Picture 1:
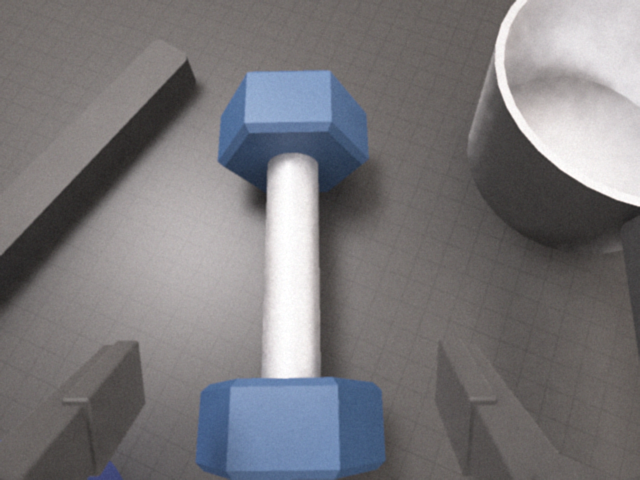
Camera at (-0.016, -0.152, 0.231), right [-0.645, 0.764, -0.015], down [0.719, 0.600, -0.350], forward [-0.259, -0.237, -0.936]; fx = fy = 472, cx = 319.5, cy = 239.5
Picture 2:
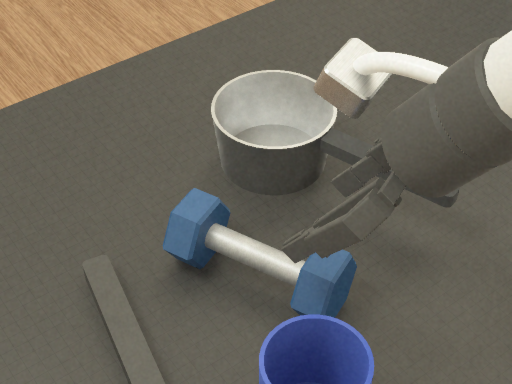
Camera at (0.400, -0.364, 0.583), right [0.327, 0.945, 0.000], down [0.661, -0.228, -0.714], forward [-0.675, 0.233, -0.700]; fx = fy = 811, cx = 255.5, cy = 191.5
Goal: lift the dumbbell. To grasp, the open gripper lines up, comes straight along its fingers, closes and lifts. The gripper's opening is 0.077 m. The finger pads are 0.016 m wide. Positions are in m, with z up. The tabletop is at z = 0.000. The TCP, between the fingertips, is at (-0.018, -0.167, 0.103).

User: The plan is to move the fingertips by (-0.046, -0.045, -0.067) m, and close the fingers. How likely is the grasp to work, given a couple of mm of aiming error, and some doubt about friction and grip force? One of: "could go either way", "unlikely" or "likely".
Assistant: could go either way

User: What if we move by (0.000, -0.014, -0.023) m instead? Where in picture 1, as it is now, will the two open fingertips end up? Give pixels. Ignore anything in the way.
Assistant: (139, 349) and (383, 348)

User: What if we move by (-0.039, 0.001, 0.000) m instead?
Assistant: (246, 266) and (518, 264)

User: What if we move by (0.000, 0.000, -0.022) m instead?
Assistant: (169, 378) and (420, 378)

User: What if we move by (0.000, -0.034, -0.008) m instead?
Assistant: (74, 297) and (334, 296)

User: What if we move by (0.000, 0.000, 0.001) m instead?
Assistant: (141, 372) and (437, 371)

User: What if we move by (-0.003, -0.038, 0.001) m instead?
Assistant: (57, 275) and (330, 274)

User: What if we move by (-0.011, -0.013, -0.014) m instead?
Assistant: (159, 319) and (413, 318)
